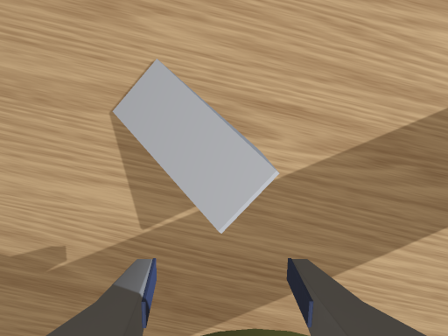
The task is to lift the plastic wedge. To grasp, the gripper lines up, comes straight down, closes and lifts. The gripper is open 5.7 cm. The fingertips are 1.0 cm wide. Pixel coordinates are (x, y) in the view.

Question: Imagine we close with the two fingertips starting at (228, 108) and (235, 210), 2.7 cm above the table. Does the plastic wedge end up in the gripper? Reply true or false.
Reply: false
